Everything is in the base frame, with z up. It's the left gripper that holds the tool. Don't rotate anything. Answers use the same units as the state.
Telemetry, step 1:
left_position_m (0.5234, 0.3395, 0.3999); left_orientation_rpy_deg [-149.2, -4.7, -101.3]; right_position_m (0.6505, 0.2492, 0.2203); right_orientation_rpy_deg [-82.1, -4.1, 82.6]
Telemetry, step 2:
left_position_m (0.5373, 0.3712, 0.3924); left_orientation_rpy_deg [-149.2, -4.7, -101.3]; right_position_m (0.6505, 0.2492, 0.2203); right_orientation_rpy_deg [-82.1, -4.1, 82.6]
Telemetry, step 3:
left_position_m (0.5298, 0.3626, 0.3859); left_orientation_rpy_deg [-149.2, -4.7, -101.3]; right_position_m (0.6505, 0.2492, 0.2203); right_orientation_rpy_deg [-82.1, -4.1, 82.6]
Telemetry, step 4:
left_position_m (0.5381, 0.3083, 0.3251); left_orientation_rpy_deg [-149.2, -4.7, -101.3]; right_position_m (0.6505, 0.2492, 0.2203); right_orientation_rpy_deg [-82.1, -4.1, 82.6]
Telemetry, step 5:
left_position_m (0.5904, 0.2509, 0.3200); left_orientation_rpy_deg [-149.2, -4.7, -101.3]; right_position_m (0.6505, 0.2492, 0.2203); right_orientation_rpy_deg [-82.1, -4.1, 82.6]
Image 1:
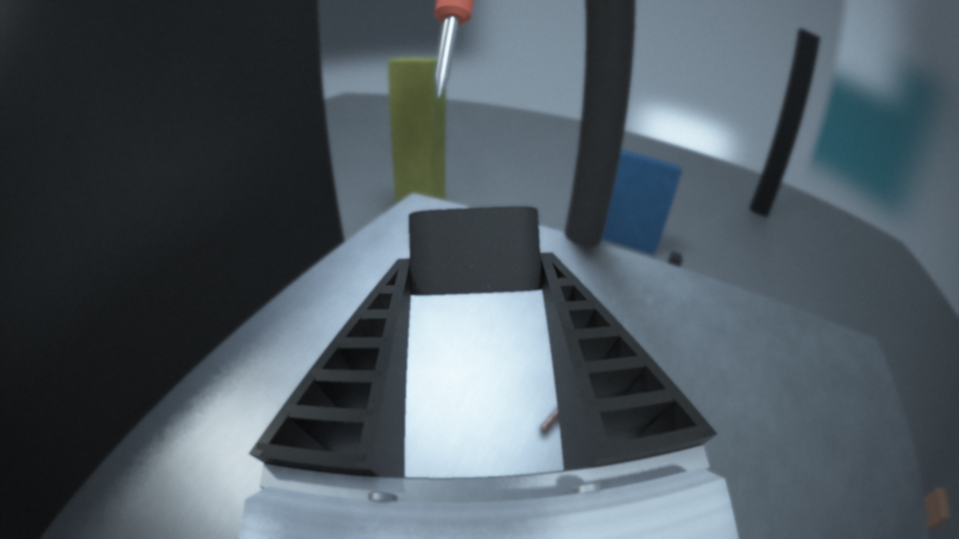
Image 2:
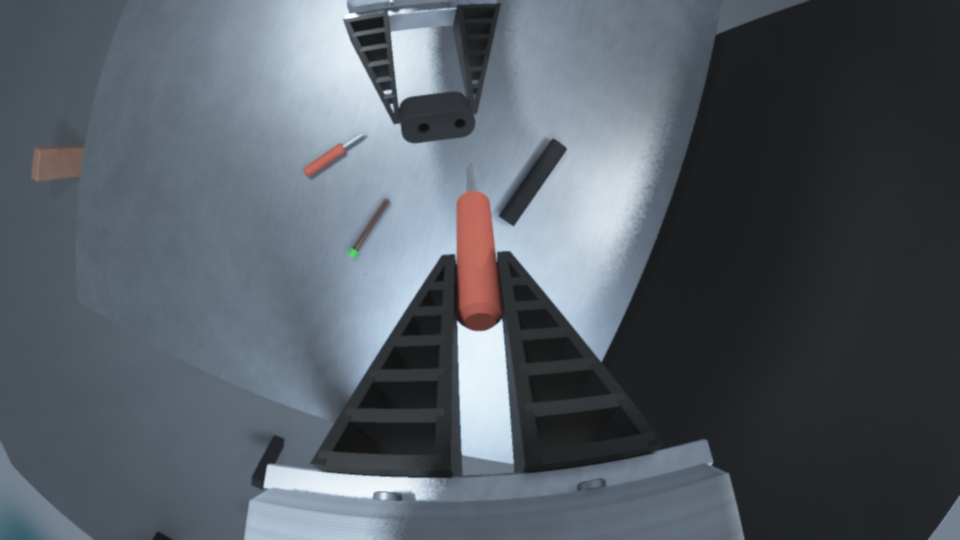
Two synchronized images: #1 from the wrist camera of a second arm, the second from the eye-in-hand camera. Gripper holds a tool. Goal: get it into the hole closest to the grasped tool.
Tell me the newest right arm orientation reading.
[-82.1, -4.1, 82.6]

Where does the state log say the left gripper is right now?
(0.5904, 0.2509, 0.3200)

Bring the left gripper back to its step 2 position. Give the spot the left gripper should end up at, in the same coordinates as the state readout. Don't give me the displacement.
(0.5373, 0.3712, 0.3924)
